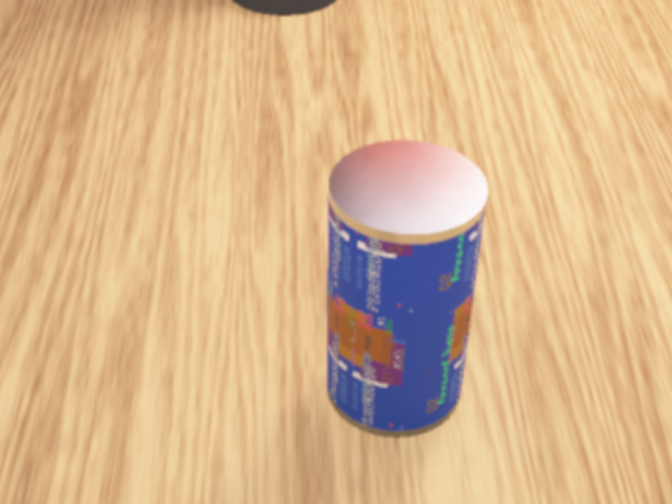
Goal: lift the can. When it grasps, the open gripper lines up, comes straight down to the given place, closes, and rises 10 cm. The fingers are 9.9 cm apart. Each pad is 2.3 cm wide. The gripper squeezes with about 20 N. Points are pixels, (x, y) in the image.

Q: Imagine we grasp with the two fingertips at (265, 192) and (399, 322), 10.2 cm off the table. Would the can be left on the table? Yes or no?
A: Yes
